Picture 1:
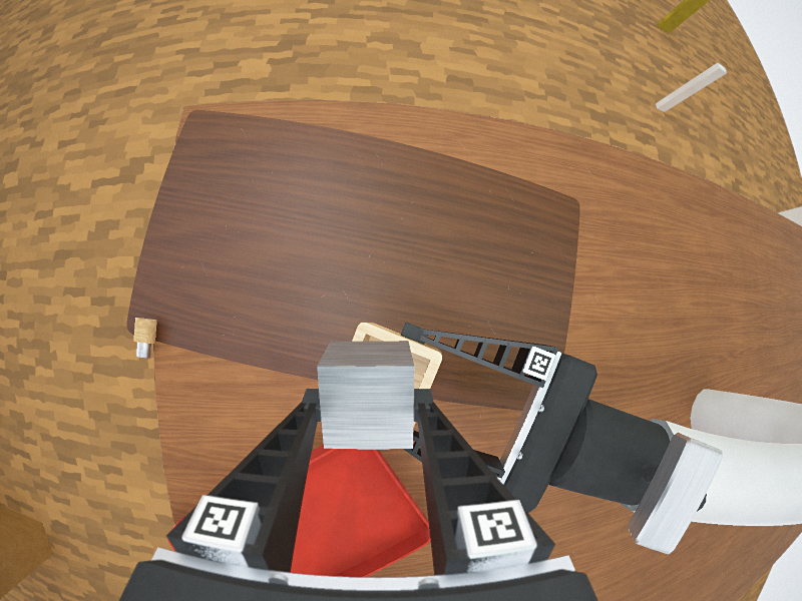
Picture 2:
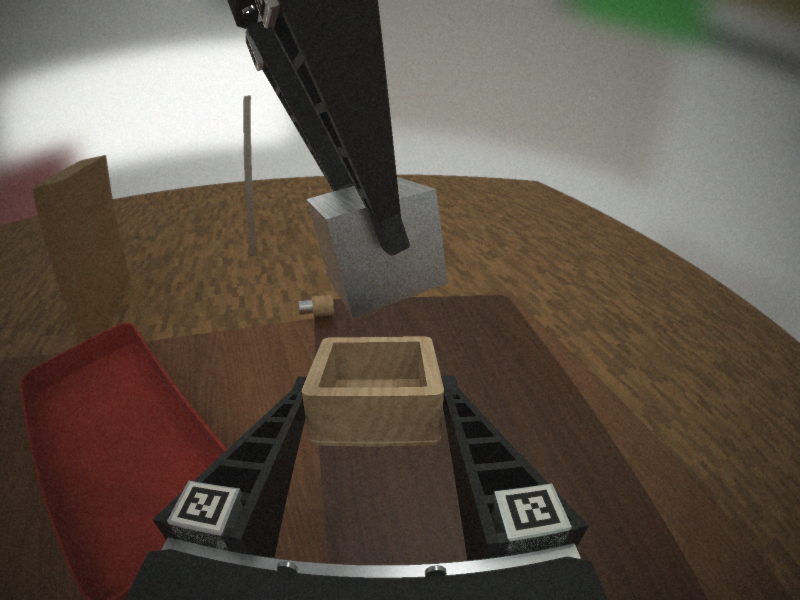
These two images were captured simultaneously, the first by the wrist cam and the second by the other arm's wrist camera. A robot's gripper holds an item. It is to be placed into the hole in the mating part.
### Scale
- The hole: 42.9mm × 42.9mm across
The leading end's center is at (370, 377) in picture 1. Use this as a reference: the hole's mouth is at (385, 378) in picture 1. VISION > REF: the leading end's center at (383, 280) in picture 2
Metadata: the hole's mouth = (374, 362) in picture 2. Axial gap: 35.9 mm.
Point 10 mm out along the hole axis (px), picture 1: (382, 381)
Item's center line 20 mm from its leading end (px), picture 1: (368, 393)
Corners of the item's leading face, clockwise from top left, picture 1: (330, 340), (408, 340), (407, 411), (334, 411)
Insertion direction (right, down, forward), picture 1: [0.10, 0.06, 0.99]
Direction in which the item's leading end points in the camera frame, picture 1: [-0.04, -0.16, 0.99]
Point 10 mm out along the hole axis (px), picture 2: (373, 341)
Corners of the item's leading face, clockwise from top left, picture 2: (328, 278), (406, 252), (447, 283), (352, 317)
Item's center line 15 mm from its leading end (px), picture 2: (376, 247)
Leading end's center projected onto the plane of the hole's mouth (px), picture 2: (384, 357)
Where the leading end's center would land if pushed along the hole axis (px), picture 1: (380, 369)

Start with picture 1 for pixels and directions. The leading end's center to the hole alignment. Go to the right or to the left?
Right

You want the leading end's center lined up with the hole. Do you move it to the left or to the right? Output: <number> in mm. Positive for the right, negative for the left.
+2.6

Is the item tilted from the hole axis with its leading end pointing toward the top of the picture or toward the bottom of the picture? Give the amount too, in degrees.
Up, 13.1 degrees

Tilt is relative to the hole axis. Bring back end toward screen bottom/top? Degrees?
Toward screen top, 13.1°

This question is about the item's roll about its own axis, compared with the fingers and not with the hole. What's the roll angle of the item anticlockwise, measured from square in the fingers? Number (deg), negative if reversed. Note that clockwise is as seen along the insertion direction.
0.0

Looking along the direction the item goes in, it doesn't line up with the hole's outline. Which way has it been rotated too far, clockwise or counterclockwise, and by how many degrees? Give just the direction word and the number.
counterclockwise 21.1

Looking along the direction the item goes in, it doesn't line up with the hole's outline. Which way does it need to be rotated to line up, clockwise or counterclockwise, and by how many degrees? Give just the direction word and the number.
clockwise 21.1

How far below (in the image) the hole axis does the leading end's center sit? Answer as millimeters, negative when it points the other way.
-5.9

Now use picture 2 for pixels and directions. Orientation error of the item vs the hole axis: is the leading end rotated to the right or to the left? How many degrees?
Right, 9.7 degrees

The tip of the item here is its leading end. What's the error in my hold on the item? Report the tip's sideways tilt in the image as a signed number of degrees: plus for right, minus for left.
9.7°
